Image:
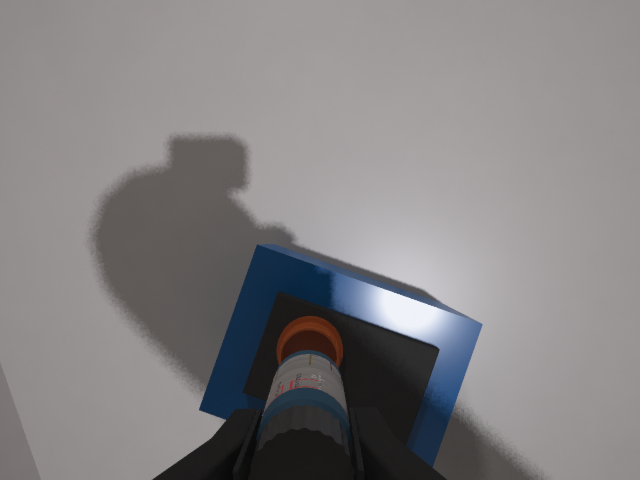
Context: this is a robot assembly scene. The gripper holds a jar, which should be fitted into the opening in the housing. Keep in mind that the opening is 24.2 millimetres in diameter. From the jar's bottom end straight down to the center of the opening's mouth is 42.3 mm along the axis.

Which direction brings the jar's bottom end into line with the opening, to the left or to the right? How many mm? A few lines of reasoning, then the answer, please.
Leading end at (308, 382), opening at (308, 358)
Gap along the axis ≈ 42.3 mm
Pushed straight in, it lands at (311, 350)
Its miss has a component of 3.0 px to the right
Scale that way ≈ 2.32 px/mm
Offset = 3.0 / 2.32 = 1.3 mm
Answer: Left, 1.3 mm
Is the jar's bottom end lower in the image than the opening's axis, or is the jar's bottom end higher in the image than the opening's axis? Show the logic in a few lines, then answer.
Leading end at (308, 382), opening at (308, 358)
Gap along the axis ≈ 42.3 mm
Pushed straight in, it lands at (311, 350)
Its miss has a component of 7.6 px toward the top of the picture
Scale that way ≈ 2.32 px/mm
Offset = 7.6 / 2.32 = 3.3 mm
Answer: Higher
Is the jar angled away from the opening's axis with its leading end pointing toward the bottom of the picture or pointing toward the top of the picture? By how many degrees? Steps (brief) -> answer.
Leading end at (308, 382)
50 mm back along its center line: (303, 459)
If it were straight, that would be at (299, 455)
The difference has a component of 3.8 px toward the bottom of the picture
At about 4.58 px/mm, that's 3.8 / 4.58 = 0.8 mm
Its rear end leans asin(0.8 / 50) = 1° that way, so its leading end points toward the top of the picture
Answer: Up, 1°
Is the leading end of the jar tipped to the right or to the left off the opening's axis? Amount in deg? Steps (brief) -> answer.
Leading end at (308, 382)
50 mm back along its center line: (303, 459)
If it were straight, that would be at (299, 455)
The difference has a component of 4.0 px to the right
At about 4.56 px/mm, that's 4.0 / 4.56 = 0.9 mm
Its rear end leans asin(0.9 / 50) = 1° that way, so its leading end points to the left
Answer: Left, 1°
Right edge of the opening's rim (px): (336, 358)
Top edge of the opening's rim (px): (308, 330)
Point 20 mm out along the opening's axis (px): (306, 372)
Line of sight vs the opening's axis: 15°
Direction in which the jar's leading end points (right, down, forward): [-0.01, -0.01, 1.00]
